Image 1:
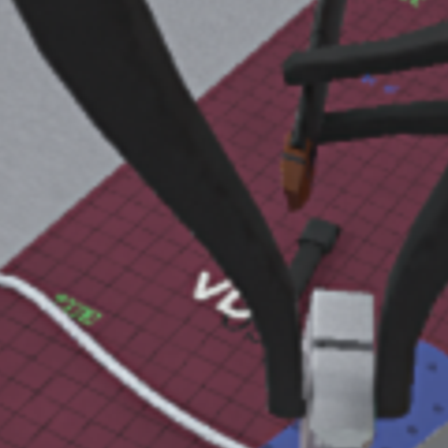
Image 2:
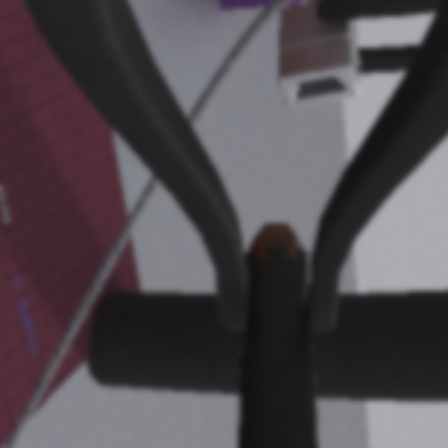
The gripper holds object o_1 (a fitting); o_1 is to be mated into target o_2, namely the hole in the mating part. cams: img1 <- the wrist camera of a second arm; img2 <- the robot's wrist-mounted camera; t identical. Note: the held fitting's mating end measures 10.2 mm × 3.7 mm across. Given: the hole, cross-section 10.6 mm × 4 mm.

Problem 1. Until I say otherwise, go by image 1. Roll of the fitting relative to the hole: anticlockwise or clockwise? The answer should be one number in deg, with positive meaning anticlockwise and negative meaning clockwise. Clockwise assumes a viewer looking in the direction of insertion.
-16

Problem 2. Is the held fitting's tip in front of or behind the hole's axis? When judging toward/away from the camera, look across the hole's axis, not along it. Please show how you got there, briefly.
Image 1: tip at [293, 200], hole at [337, 320]
Image 2: tip at [276, 227], hole at [318, 87]
Let g be the gap along the axis, d the offset away from image 1's camera, and s the offset to the right in image 1
s ≈ -7.2 mm
In image 1 it looks 19.6 mm out along the axis: 0.83 g - 0.55 d - 0.01 s = 19.6
In image 2 it looks -8.2 mm across the axis (right is positive): -0.99 d - 0.13 s = -8.2
Solving: g = 29.6 mm, d = 9.2 mm
=> Behind

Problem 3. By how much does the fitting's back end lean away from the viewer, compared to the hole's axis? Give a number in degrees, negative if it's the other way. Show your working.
Tip at [293, 200]
30 mm back along its center line: [320, 64]
If it were straight, that would be at [297, 68]
The difference has a component of 6.3 px toward the viewer
At about 4.14 px/mm, that's 6.3 / 4.14 = 1.5 mm
Its back end leans asin(1.5 / 30) = 3° that way, so its tip points away from the viewer
=> -3

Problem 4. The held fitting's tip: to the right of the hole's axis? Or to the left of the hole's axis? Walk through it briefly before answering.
Tip at [293, 200], hole at [337, 320]
Gap along the axis ≈ 29.6 mm
Pushed straight in, it lands at [288, 352]
Its miss has a component of 47.9 px to the left
Scale that way ≈ 6.7 px/mm
Offset = 47.9 / 6.7 = 7.1 mm
=> Left
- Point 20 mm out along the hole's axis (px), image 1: [337, 212]
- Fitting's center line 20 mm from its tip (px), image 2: [276, 303]
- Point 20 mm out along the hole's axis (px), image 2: [319, 159]
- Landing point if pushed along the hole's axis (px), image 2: [279, 118]

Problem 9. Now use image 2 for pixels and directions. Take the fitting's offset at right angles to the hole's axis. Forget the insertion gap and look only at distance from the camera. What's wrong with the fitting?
Too far from the camera.

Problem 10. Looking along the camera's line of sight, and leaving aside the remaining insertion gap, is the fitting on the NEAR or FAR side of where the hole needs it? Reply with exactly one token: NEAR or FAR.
FAR
